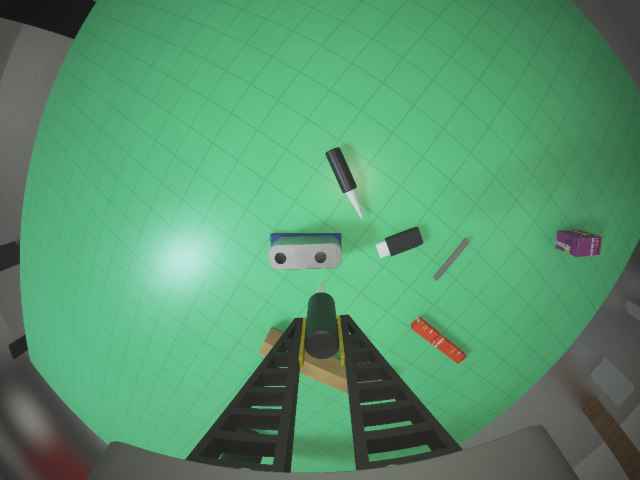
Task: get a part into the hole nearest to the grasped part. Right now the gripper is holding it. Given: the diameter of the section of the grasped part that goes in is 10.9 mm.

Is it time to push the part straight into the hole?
Yes. It's lined up and straight, so slide it straight in.
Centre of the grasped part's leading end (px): [321, 284]
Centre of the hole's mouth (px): [320, 257]
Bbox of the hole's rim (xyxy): [314, 251, 326, 263]
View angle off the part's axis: 22°

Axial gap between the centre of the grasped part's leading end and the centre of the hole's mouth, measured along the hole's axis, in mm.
Unclear at this size: roughly 49 to 76 mm. A closer look would help.
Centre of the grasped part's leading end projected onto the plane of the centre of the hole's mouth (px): [320, 257]
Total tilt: 0°
